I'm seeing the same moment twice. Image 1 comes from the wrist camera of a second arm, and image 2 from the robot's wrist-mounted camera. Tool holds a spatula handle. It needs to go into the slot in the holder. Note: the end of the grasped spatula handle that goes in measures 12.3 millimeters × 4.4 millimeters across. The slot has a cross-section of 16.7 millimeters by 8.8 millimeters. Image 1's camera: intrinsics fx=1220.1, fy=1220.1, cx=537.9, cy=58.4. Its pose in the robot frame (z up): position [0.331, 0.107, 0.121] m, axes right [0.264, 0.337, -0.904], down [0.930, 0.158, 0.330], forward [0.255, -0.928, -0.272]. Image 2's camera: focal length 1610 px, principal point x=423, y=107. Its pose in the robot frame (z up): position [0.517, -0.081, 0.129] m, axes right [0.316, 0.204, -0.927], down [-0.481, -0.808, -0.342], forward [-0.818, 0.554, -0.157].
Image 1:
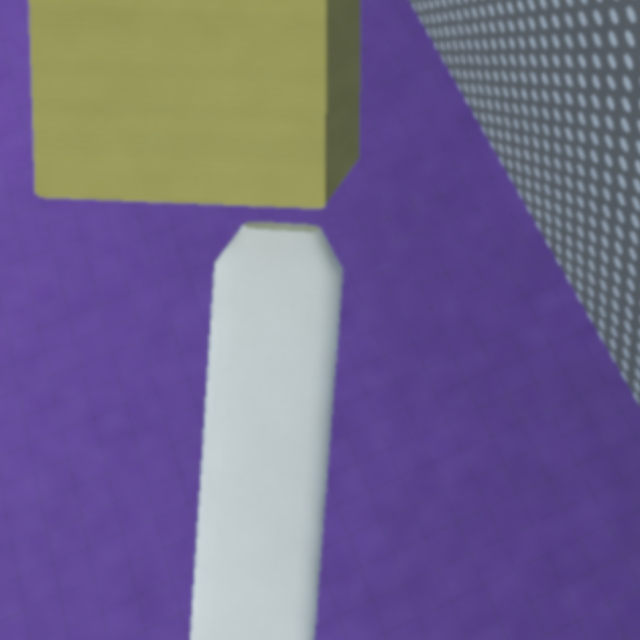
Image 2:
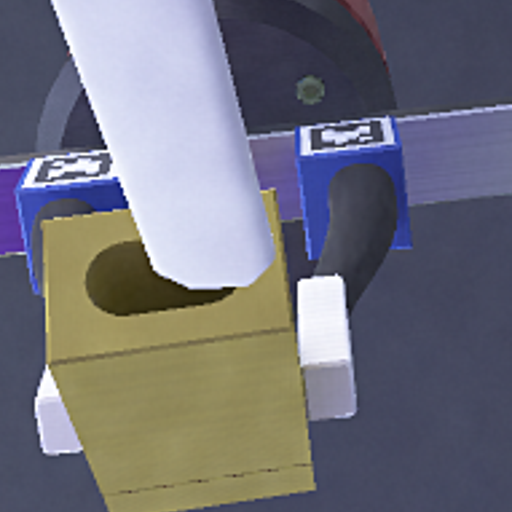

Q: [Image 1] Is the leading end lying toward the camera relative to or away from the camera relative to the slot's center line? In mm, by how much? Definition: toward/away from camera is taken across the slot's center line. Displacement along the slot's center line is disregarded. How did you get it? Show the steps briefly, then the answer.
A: Image 1: leading end at x=282, y=227, slot at x=209, y=178
Image 2: leading end at x=219, y=276, slot at x=165, y=272
Let g be the gap along the axis, d the offset away from image 1's camera, and s the offset to the right in image 1
s ≈ 6.8 mm
In image 1 it looks 4.9 mm out along the axis: 0.97 g - 0.25 d + 0.01 s = 4.9
In image 2 it looks -1.7 mm out along the axis: 0.49 g - 0.8 d - 0.34 s = -1.7
Solving: g = 5.7 mm, d = 2.7 mm
So: Away, 2.7 mm
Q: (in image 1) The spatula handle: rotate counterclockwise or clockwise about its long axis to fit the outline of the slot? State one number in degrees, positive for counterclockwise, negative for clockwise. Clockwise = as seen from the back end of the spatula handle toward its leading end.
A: 8
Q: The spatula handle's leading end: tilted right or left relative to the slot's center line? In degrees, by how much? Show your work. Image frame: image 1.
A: Leading end at x=282, y=227
30 mm back along its center line: x=261, y=517
If it were straight, that would be at x=282, y=512
The difference has a component of 20.8 px left
At about 10.18 px/mm, that's 20.8 / 10.18 = 2.0 mm
Its back end leans asin(2.0 / 30) = 4° that way, so its leading end points right
So: Right, 4°
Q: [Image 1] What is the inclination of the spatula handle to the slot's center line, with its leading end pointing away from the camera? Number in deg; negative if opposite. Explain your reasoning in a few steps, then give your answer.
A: Leading end at x=282, y=227
30 mm back along its center line: x=261, y=517
If it were straight, that would be at x=282, y=512
The difference has a component of 3.5 px toward the camera
At about 5.14 px/mm, that's 3.5 / 5.14 = 0.7 mm
Its back end leans asin(0.7 / 30) = 1° that way, so its leading end points away from the camera
So: 1
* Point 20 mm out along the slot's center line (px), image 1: x=210, y=381
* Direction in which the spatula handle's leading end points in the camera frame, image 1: [0.09, -0.99, -0.12]
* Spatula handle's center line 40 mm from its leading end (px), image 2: x=141, y=26
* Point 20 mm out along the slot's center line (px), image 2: x=139, y=171
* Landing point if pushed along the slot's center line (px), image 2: x=225, y=302
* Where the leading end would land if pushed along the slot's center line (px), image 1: x=282, y=169
